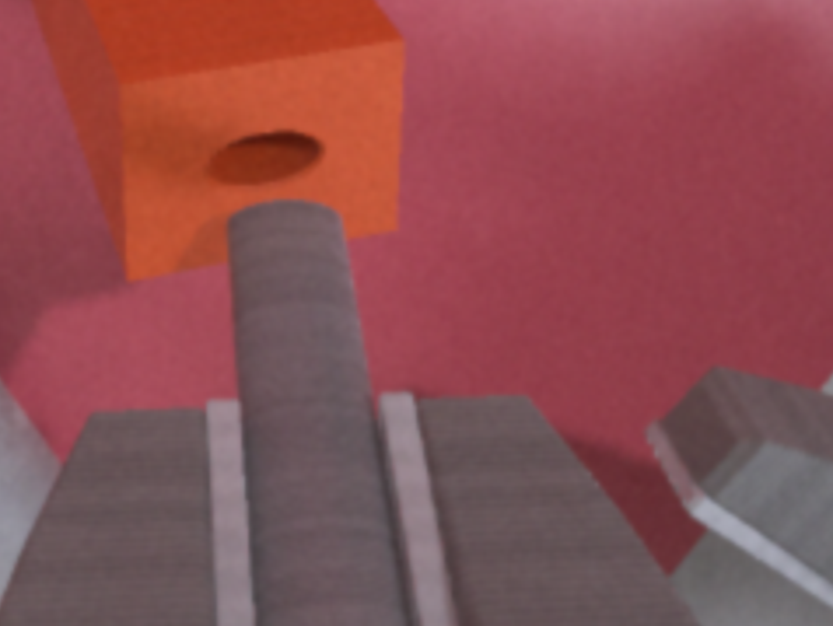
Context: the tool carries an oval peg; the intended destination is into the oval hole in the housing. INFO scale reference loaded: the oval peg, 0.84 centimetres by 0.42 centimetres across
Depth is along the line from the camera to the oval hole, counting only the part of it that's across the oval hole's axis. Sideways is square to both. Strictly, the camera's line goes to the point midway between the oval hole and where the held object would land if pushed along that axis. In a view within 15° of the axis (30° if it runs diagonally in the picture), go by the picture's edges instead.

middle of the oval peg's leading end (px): [284, 223]
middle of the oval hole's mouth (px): [265, 161]
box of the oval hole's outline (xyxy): [209, 133, 320, 188]
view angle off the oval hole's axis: 39°
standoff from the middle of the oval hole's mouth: 5 mm
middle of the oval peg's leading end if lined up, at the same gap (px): [285, 199]
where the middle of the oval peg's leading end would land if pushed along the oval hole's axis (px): [264, 185]
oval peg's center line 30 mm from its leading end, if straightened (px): [452, 556]
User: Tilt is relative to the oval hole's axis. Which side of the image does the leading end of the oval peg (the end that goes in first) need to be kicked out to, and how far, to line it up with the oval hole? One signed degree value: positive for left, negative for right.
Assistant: 12°
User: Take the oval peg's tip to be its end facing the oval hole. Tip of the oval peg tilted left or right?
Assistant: Right
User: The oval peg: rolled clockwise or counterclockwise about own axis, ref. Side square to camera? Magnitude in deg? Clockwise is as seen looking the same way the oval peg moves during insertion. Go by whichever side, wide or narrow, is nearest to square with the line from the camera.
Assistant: clockwise, 6°
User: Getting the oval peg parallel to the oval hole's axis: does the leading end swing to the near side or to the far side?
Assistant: near side
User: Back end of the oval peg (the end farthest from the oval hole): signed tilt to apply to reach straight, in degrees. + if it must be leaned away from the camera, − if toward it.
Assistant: 5°
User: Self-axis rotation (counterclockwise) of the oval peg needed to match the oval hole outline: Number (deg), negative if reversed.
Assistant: 0
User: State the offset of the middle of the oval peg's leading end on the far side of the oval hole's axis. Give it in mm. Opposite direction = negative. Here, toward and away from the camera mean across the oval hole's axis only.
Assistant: 2
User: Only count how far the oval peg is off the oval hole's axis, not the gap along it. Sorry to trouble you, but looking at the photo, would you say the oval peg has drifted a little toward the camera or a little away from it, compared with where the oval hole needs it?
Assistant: away
